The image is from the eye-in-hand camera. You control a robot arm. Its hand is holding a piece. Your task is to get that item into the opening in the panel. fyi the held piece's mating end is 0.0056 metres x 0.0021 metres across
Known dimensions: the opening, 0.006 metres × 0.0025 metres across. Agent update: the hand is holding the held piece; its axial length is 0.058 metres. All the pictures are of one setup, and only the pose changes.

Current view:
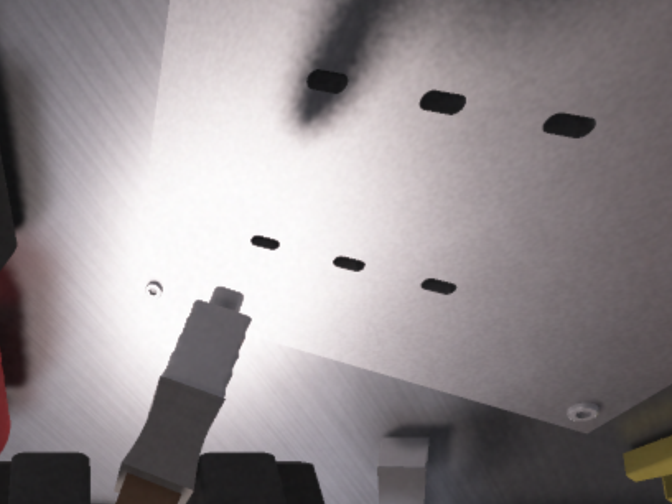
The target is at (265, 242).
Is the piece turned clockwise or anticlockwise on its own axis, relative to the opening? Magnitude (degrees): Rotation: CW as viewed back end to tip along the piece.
clockwise, 2.9°
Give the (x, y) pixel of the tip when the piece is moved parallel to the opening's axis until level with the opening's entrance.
(258, 219)

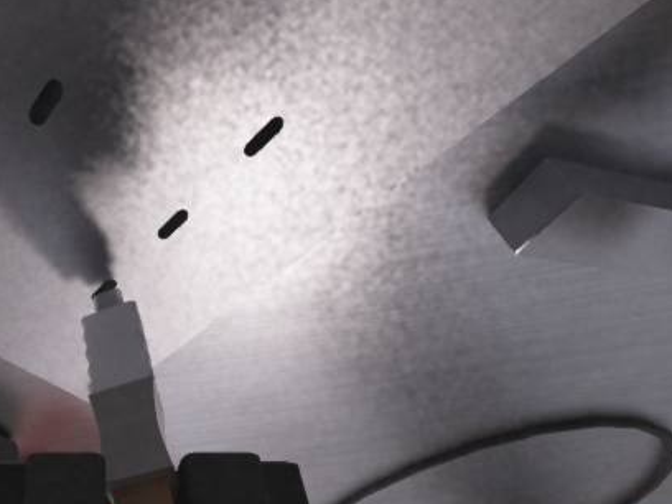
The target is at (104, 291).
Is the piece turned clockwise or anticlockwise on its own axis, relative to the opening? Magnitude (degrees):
clockwise, 29.6°
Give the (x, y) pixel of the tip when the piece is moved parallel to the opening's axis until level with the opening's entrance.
(105, 286)

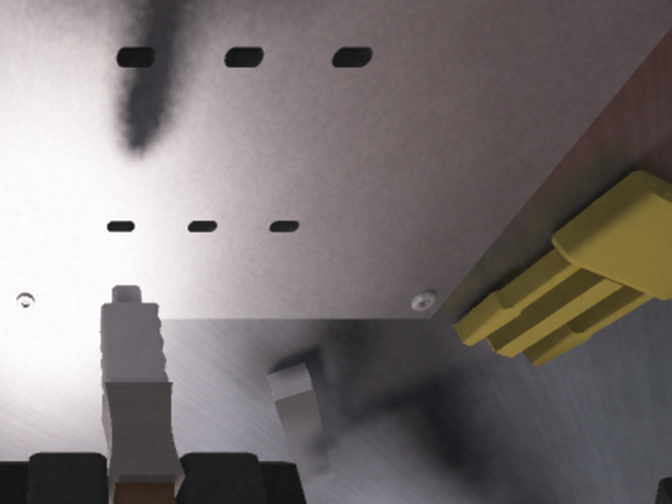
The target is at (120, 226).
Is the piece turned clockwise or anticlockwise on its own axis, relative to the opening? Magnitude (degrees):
0.0°
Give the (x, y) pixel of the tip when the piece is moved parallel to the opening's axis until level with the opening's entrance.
(120, 226)

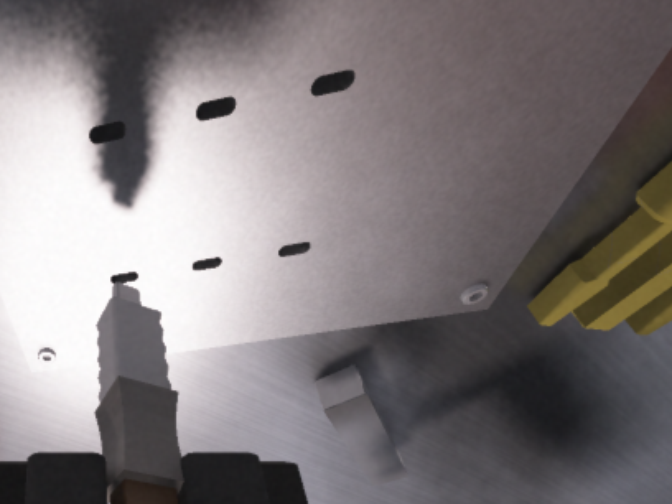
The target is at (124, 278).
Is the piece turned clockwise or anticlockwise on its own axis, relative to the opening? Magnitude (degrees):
clockwise, 31.4°
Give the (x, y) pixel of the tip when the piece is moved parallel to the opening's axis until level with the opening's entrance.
(122, 249)

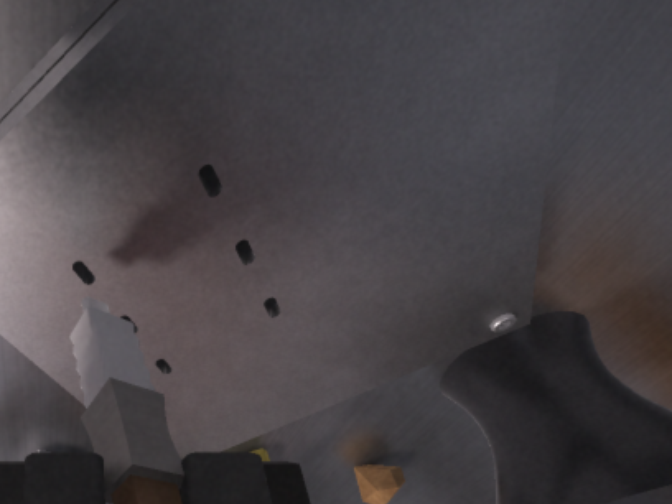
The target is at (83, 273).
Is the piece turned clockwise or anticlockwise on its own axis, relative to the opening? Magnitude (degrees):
anticlockwise, 24.4°
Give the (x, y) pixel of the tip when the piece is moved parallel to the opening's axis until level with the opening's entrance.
(91, 274)

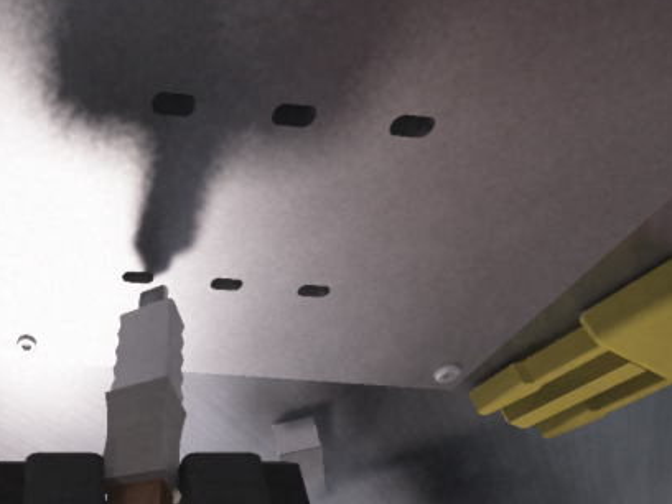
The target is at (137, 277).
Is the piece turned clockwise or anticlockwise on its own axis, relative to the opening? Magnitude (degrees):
anticlockwise, 32.3°
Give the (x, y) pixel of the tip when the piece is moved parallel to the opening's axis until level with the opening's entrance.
(152, 282)

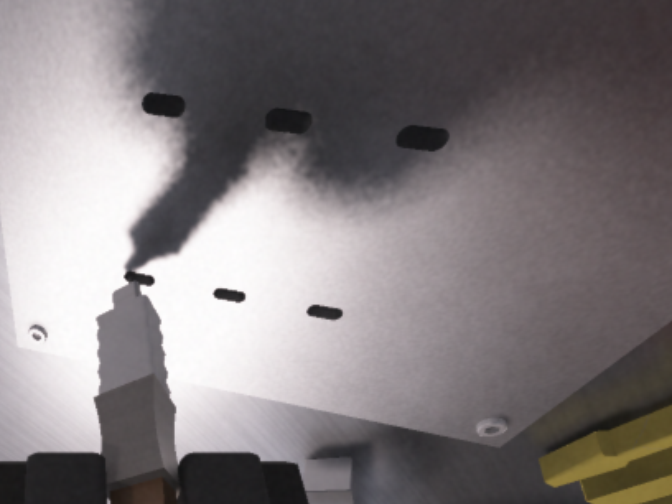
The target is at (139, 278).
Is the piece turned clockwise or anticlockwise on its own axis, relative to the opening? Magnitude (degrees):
anticlockwise, 31.5°
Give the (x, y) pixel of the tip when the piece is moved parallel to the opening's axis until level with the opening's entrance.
(130, 278)

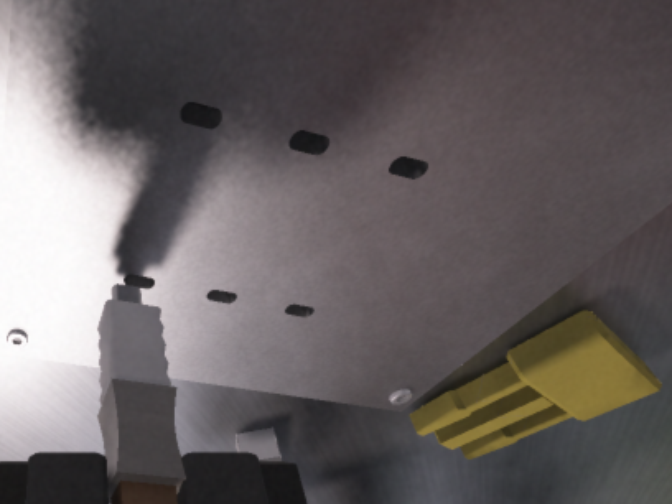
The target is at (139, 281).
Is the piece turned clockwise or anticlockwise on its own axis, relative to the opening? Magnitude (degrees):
anticlockwise, 0.7°
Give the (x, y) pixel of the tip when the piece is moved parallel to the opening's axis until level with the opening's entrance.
(125, 280)
